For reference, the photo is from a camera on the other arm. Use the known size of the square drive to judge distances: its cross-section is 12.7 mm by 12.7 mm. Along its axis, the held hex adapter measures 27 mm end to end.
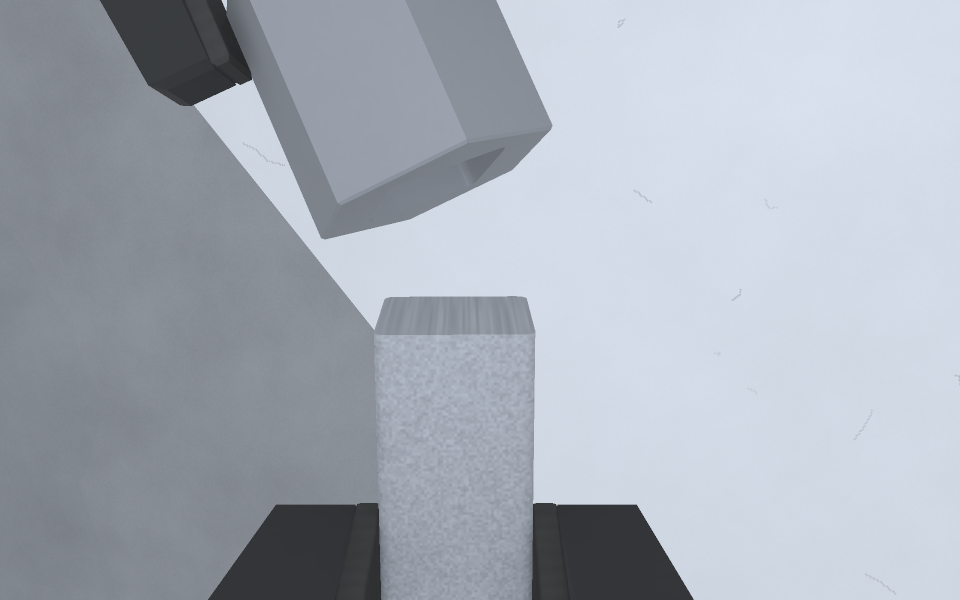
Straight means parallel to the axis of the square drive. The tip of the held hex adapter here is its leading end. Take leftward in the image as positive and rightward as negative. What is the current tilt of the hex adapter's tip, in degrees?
-23°

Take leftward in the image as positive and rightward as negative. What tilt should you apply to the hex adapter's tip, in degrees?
23°

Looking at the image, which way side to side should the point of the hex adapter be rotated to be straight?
Left

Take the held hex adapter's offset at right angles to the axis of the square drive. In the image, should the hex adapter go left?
No

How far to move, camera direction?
22.7 mm toward the camera.

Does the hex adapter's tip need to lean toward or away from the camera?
It needs to lean away from the camera.

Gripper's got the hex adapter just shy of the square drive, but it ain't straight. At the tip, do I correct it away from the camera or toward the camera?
Away
